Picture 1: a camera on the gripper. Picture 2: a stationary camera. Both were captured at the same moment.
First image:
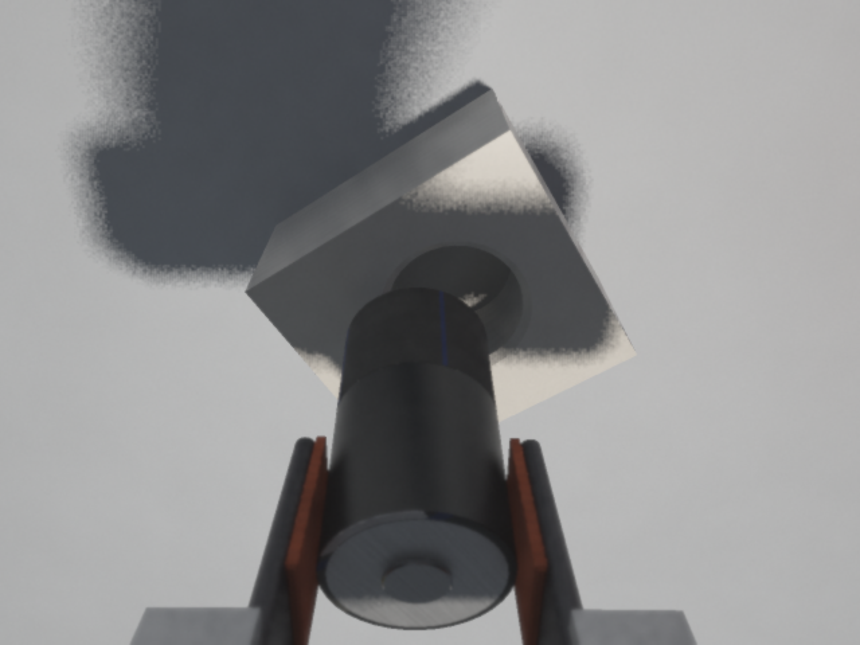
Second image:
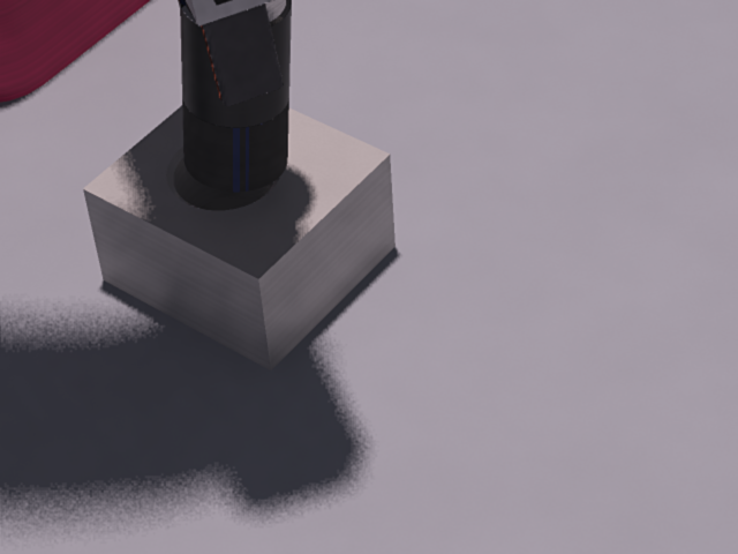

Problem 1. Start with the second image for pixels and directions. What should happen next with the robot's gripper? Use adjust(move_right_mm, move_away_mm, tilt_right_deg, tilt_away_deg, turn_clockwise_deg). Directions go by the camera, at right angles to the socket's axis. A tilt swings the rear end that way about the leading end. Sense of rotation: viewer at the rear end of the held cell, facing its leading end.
adjust(-4.3, 9.0, -6, -2, 0)
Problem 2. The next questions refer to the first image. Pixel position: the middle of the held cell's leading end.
(416, 345)
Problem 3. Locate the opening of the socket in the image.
(455, 311)
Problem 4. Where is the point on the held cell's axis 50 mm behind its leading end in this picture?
(417, 521)
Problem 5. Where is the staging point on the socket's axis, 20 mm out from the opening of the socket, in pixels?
(460, 355)
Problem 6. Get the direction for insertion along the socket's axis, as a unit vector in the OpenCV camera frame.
[-0.01, -0.50, 0.86]
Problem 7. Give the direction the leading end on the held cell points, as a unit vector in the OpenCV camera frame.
[-0.02, -0.59, 0.80]
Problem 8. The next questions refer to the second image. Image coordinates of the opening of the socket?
(224, 170)
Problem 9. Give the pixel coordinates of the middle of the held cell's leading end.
(235, 159)
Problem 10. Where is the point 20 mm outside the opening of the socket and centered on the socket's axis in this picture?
(217, 124)
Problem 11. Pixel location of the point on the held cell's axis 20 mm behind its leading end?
(235, 109)
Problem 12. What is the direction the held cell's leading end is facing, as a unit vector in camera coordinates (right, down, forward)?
[-0.05, 0.73, 0.69]
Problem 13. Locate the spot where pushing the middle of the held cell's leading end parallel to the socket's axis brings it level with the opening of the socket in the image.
(239, 187)
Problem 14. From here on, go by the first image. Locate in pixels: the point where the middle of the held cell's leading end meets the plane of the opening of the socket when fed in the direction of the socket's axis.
(416, 319)
